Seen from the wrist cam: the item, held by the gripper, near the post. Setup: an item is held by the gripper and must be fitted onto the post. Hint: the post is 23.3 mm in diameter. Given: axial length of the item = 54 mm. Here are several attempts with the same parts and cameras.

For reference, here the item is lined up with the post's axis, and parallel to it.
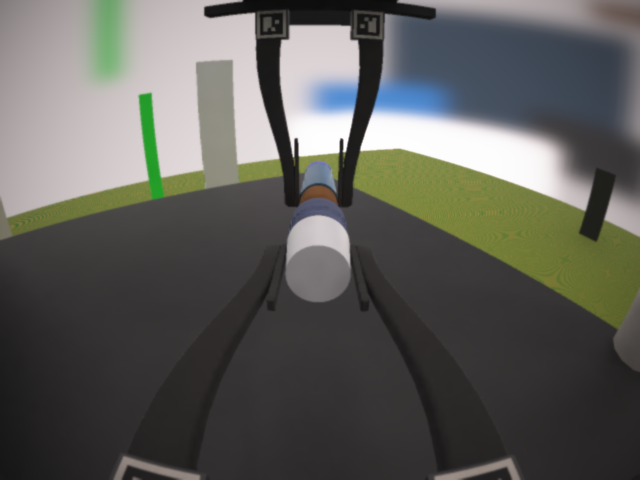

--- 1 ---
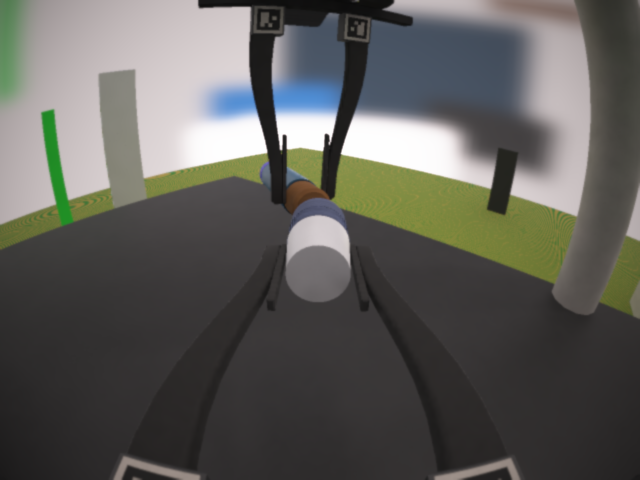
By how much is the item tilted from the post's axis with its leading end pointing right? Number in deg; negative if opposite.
+19
